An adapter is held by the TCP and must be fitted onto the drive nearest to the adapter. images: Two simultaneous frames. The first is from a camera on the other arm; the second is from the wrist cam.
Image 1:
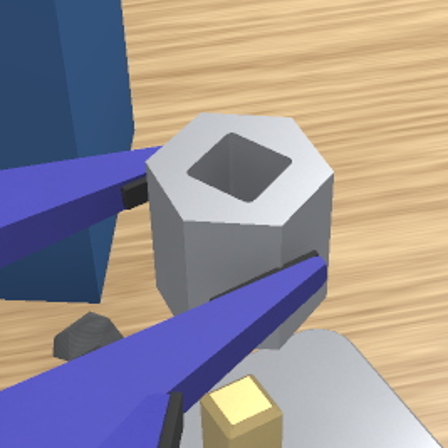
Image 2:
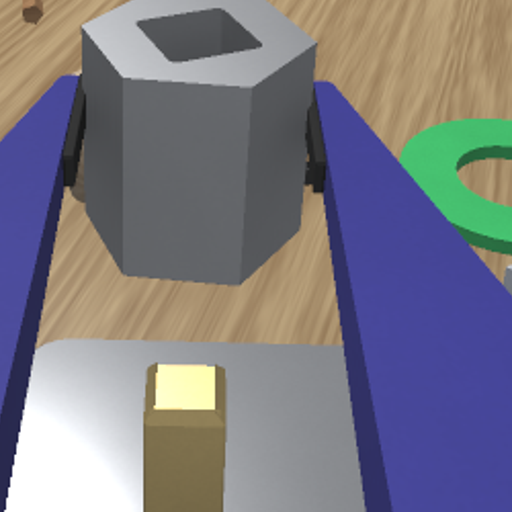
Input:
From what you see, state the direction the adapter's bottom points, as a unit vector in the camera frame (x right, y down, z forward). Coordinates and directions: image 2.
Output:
[-0.03, 0.90, 0.44]
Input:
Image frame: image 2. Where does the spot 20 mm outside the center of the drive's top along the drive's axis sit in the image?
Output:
(187, 285)
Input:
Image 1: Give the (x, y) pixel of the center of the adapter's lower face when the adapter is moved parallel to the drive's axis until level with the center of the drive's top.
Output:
(244, 400)
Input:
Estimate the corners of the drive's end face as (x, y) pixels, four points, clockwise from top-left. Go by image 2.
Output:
(153, 361), (219, 363), (219, 413), (150, 411)
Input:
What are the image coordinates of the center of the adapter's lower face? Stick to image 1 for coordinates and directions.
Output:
(241, 293)
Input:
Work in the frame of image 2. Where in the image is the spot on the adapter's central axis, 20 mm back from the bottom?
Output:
(195, 100)
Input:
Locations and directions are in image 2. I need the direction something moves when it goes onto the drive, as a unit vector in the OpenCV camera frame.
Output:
[-0.01, 0.89, 0.45]
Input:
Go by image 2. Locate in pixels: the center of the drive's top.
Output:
(185, 386)
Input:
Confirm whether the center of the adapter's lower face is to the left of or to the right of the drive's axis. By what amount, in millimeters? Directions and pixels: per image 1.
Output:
0.7 mm right
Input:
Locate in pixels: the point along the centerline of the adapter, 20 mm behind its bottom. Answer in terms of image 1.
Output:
(240, 212)
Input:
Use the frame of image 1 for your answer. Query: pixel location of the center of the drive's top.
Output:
(240, 400)
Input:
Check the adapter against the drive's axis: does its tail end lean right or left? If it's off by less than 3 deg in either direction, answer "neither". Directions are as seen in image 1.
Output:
neither
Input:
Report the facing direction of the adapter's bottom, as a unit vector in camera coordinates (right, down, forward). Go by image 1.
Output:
[-0.03, 0.65, 0.76]
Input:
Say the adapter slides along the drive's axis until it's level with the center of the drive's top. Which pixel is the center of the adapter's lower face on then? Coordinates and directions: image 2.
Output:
(188, 383)
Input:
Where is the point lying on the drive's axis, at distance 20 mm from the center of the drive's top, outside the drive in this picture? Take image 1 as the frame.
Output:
(238, 333)
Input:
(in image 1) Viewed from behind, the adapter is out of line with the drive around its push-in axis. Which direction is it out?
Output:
Counterclockwise
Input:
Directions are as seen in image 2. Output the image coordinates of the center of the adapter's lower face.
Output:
(191, 222)
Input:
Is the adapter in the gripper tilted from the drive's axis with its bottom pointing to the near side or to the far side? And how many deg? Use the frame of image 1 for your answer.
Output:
0.5 deg to the far side
